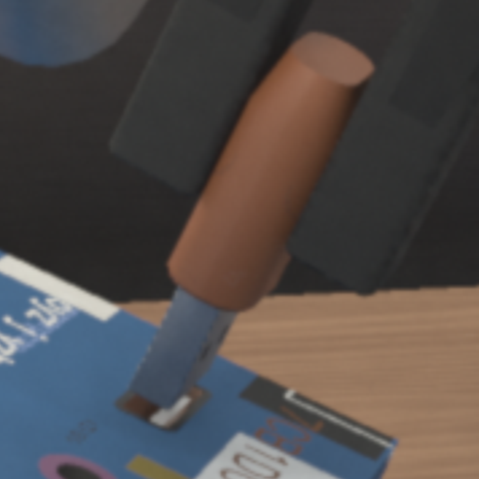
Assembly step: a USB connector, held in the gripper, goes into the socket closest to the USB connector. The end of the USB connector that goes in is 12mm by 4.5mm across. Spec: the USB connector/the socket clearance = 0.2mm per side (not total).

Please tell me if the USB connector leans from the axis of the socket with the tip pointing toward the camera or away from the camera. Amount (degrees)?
Away, 5.5 degrees

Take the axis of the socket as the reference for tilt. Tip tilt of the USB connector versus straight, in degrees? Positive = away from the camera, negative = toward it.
+5.5°

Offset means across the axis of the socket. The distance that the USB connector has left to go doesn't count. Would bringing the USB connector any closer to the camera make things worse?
Yes

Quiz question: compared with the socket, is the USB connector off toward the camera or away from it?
Toward it

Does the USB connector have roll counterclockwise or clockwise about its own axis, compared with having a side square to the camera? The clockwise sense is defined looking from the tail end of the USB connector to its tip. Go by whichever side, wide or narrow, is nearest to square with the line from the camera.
Clockwise

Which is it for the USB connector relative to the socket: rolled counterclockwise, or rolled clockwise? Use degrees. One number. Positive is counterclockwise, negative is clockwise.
0.0

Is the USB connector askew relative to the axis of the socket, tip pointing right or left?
Left

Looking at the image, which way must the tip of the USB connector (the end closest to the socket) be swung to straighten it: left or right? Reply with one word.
right

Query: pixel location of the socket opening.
[164, 399]

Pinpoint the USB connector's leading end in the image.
[169, 379]

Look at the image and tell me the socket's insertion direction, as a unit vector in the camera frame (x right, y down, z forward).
[-0.41, 0.87, 0.27]

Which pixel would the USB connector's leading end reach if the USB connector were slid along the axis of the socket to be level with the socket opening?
[158, 405]

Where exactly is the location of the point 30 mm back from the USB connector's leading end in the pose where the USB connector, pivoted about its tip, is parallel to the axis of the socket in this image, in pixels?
[285, 99]
